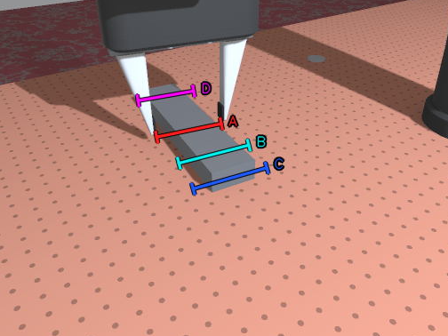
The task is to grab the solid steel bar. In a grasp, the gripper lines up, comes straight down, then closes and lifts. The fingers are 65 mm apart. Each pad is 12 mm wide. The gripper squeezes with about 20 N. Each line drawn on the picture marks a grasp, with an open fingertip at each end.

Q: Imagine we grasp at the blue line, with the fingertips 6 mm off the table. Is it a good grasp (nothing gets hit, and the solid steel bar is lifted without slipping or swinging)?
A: No
